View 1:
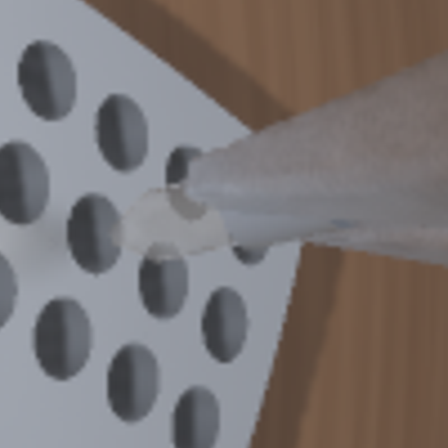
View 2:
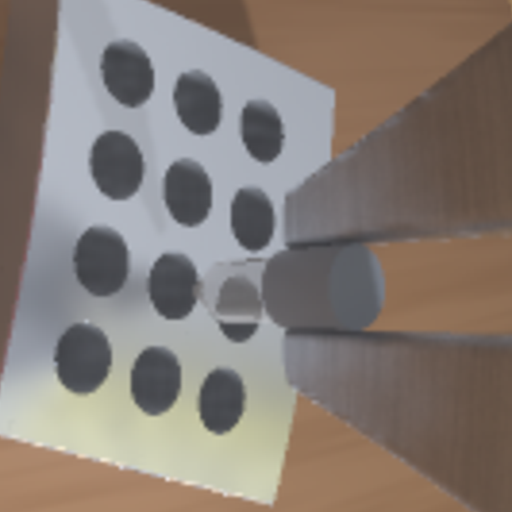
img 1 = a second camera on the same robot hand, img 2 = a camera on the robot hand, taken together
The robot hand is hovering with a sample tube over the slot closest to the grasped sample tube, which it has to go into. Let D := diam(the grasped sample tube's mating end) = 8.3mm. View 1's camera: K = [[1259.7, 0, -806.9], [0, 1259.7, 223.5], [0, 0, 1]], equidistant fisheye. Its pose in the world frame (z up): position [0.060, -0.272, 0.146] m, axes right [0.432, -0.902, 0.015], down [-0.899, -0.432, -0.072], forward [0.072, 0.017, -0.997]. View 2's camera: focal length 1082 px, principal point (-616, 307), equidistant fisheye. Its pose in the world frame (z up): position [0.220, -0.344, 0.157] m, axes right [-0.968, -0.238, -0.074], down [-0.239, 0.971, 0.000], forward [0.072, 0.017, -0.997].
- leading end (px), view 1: (115, 235)
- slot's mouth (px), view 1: (95, 233)
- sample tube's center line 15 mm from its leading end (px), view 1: (196, 216)
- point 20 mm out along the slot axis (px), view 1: (201, 221)
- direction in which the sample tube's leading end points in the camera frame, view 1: [-0.03, 0.16, 0.99]
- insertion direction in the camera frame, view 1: [-0.02, 0.07, 1.00]
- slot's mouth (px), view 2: (174, 285)
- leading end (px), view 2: (198, 291)
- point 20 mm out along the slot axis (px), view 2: (257, 282)
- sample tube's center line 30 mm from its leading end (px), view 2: (320, 288)
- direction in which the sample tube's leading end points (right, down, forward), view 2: [0.16, 0.00, 0.99]
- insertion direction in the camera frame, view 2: [0.07, 0.00, 1.00]
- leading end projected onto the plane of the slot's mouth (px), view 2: (178, 291)
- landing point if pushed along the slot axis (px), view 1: (89, 238)
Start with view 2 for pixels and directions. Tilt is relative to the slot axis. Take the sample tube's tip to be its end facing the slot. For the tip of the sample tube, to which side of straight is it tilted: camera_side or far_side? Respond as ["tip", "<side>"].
["tip", "far_side"]
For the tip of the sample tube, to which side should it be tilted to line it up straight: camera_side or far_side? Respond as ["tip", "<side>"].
["tip", "camera_side"]
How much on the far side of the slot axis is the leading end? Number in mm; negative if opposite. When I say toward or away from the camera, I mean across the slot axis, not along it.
1
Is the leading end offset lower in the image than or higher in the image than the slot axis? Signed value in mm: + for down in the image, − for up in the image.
1
